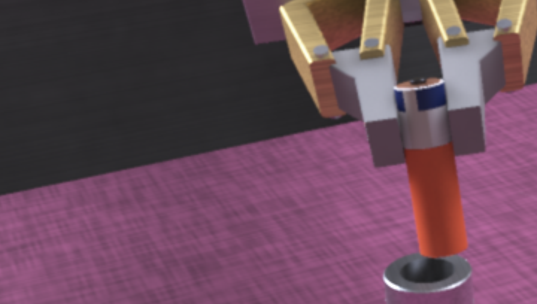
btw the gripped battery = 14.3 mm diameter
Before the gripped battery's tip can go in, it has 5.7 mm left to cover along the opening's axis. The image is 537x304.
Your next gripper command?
Swing the gripped battery's tail end 4 deg to the right and 9 deg toward the viewer, pivoting on its tip. Shift the gripped battery 5.4 mm to the left and 1.1 mm toward the viewer. Then slide it straight in.
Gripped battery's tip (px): (444,250)
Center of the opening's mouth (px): (427,270)
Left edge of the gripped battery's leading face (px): (420,253)
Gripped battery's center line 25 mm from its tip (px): (431,168)
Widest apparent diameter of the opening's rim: 55 px
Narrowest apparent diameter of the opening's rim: 25 px
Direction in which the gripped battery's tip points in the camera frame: [0.13, 0.93, 0.35]
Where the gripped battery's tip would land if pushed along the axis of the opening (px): (445,267)
